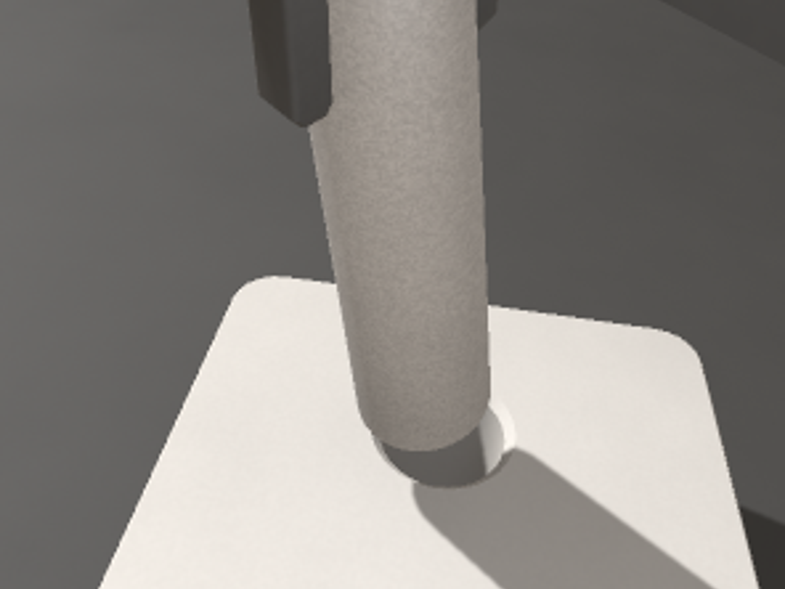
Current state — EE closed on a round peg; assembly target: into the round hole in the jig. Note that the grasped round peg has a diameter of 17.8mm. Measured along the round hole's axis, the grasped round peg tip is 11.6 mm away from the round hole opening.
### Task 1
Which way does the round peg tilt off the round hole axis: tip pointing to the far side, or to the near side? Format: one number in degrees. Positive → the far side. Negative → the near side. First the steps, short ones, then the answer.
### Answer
If it were straight, the round peg would be seen about 45° from end-on
It's seen about 37° from end-on
Its tail end leans 45 - 37 = 8° to the near side, so its tip points to the far side
Final answer: 8

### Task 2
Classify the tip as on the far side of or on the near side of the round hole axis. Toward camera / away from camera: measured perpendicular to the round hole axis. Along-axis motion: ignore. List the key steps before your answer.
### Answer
Tip at (424, 390), round hole at (443, 426)
Gap along the axis ≈ 11.6 mm
Pushed straight in, it lands at (415, 452)
Its miss has a component of 29.9 px to the near side
Scale that way ≈ 5.71 px/mm
Offset = 29.9 / 5.71 = 5.2 mm
Final answer: Near side

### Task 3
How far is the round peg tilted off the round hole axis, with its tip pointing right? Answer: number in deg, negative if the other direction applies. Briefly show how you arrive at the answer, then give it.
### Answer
Tip at (424, 390)
50 mm back along its center line: (390, 77)
If it were straight, that would be at (473, 47)
The difference has a component of 73.6 px left
At about 9.54 px/mm, that's 73.6 / 9.54 = 7.7 mm
Its tail end leans asin(7.7 / 50) = 9° that way, so its tip points right
Final answer: 9
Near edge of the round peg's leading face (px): (415, 451)
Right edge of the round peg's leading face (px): (490, 394)
